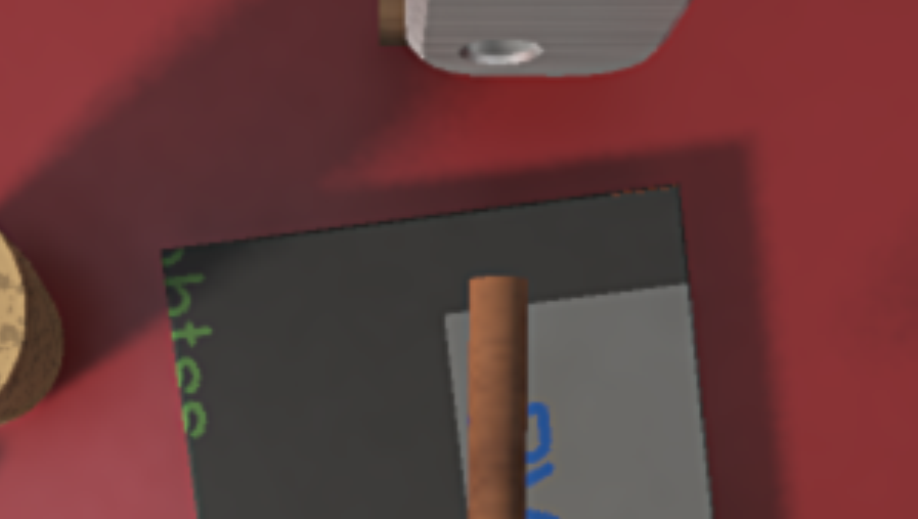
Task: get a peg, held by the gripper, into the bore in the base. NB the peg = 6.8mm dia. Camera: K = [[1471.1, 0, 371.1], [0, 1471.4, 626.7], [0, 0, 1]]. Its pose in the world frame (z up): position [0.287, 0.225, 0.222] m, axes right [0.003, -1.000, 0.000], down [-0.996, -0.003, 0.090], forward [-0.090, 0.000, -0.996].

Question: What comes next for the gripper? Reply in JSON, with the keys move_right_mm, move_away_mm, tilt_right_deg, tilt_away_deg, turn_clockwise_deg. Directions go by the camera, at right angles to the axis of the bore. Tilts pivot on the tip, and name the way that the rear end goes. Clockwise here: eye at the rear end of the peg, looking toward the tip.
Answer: {"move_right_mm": -0.1, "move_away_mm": -0.5, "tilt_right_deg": 0, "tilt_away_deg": 0, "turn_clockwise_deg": 0}
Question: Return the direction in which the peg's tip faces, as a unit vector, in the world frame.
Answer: [1.00, 0.00, 0.00]
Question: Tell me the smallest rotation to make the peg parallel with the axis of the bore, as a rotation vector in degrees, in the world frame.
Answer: [0, 0, 0]
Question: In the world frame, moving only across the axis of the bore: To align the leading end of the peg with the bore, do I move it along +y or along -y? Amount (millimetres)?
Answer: 0 mm
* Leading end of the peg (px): [499, 280]
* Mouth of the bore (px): [500, 52]
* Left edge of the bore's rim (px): [465, 52]
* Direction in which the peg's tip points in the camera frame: [0.00, -1.00, -0.09]
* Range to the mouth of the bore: 17.8 cm
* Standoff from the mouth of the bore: 25 mm
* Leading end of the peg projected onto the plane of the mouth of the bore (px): [501, 53]
